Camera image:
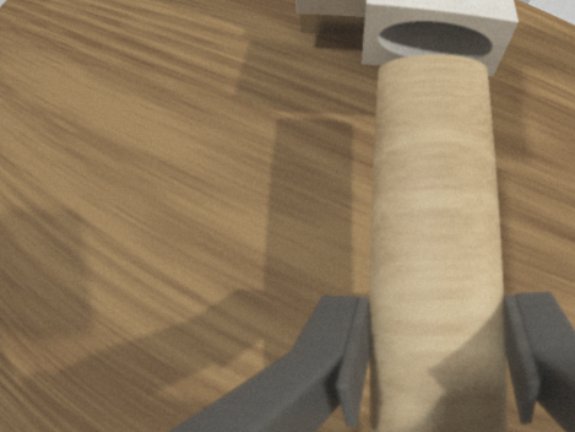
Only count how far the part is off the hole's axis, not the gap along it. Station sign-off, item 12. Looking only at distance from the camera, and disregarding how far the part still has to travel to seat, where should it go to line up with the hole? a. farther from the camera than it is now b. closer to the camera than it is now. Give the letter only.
b

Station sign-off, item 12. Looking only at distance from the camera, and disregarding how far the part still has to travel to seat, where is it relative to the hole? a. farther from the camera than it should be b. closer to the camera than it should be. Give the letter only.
a

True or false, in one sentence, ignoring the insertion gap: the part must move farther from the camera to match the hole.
False, it must not move farther from the camera.

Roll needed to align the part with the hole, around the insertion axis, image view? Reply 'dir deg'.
cw 10.9

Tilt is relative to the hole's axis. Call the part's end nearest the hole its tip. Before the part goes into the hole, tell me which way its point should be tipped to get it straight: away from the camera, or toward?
Away

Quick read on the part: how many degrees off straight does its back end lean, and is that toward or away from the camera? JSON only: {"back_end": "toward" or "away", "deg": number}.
{"back_end": "away", "deg": 3.7}

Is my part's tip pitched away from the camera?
No.

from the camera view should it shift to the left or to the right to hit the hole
to the right

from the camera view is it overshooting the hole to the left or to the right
to the left

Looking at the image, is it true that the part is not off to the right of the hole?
Yes
